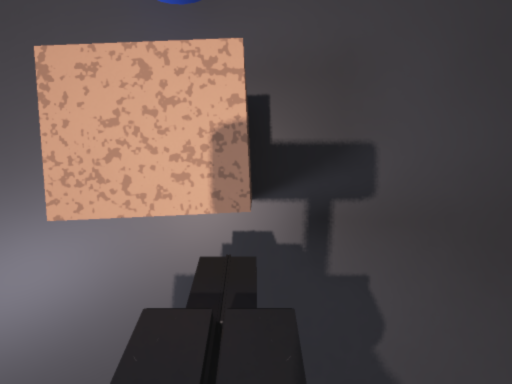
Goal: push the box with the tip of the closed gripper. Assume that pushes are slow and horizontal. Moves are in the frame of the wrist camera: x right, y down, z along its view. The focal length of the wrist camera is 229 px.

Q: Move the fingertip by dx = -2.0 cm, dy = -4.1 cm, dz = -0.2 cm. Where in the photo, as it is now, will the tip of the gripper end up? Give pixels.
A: [180, 172]

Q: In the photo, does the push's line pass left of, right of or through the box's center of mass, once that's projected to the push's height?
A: Through it

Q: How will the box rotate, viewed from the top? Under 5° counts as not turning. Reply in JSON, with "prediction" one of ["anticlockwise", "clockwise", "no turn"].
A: {"prediction": "no turn"}
